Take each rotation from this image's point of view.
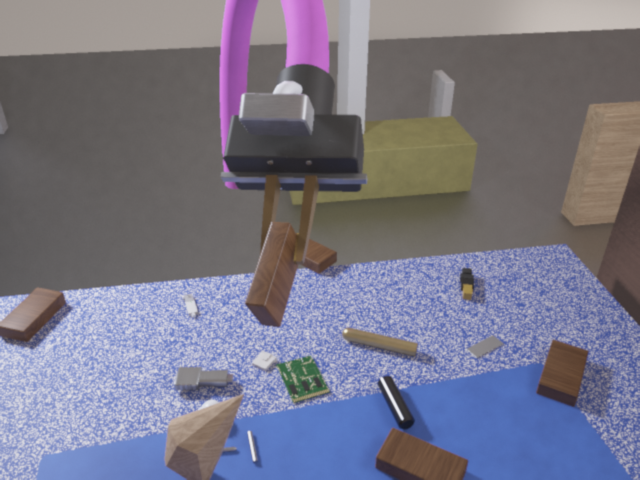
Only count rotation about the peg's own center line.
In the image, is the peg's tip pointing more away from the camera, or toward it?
Toward
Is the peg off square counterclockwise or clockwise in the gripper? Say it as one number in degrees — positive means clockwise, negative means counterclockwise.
-8
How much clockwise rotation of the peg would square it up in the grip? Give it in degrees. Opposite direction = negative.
8
